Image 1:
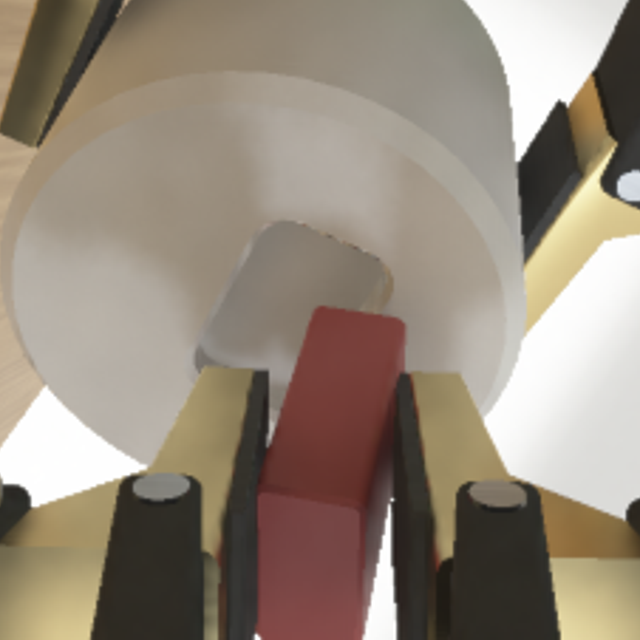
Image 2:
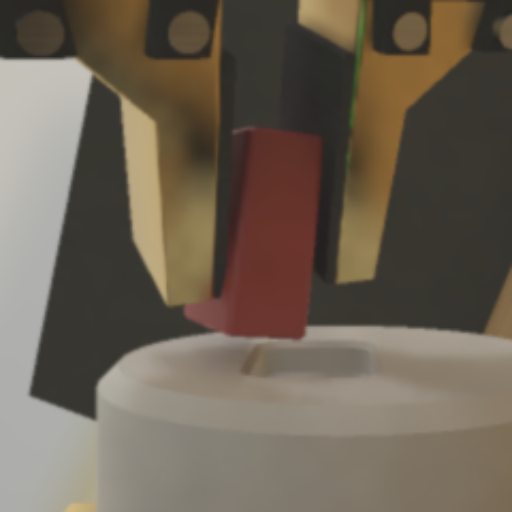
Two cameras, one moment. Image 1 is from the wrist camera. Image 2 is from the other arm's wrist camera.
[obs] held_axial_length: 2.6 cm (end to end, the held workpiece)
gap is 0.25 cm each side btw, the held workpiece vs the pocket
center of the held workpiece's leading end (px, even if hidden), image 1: [357, 383]
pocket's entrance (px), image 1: [286, 326]
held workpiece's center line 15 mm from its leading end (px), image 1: [331, 487]
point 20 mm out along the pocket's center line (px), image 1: [259, 461]
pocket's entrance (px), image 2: [313, 356]
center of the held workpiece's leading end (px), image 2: [240, 328]
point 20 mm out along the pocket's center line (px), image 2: [313, 208]
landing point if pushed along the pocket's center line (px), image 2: [240, 356]
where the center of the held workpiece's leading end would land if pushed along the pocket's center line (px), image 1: [360, 359]
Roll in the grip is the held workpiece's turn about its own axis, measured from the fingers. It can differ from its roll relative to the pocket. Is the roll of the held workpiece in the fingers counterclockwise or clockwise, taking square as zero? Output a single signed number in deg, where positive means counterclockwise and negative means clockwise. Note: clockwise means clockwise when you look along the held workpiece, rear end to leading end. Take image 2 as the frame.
0
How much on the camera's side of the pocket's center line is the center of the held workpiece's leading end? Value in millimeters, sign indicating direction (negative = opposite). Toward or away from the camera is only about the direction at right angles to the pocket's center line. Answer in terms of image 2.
-0.8
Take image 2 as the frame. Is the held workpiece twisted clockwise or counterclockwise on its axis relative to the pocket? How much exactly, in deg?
24° counterclockwise
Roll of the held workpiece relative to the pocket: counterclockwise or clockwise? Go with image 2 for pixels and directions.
counterclockwise
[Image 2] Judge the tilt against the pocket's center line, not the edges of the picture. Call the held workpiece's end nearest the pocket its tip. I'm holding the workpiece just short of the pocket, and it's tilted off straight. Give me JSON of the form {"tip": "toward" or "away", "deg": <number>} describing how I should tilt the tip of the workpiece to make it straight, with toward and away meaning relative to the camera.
{"tip": "away", "deg": 2}
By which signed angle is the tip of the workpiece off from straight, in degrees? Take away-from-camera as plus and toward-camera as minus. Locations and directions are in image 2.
-2°
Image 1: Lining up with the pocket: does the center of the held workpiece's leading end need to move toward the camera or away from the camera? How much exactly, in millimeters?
3.1 mm toward
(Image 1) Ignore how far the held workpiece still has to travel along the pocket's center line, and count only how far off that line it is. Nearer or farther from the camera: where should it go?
nearer
